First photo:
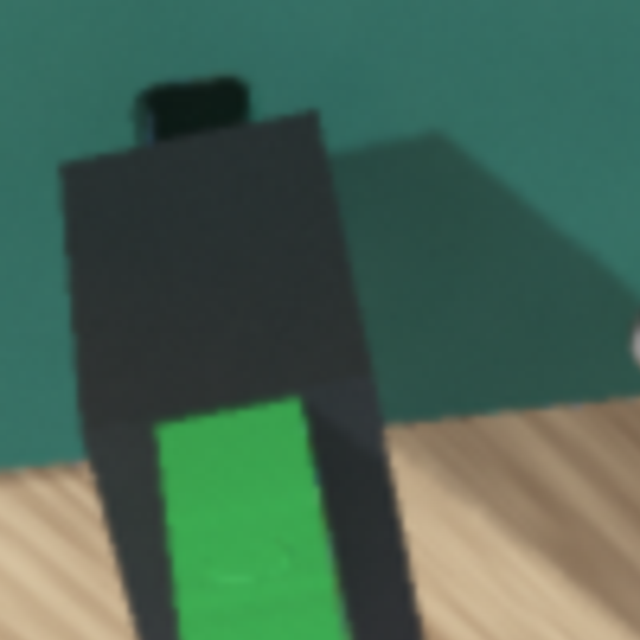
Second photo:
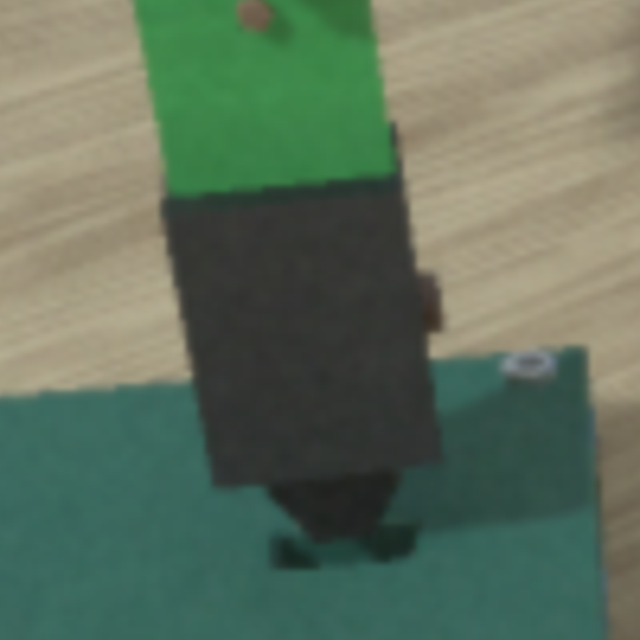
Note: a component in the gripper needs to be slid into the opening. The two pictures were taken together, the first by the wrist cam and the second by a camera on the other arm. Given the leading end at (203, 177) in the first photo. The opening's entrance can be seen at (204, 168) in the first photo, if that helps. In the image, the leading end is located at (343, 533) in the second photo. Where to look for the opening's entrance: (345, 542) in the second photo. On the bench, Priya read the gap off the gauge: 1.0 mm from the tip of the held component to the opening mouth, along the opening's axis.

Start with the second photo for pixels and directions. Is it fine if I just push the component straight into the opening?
Not yet. Turn the component 4° clockwise, as seen from its back end. Then guide it straight in.
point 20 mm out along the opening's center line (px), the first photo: (224, 369)
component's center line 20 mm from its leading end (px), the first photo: (233, 379)
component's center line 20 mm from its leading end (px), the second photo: (308, 323)
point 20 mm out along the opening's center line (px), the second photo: (309, 336)
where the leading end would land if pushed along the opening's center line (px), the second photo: (345, 542)
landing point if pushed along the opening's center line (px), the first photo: (202, 168)
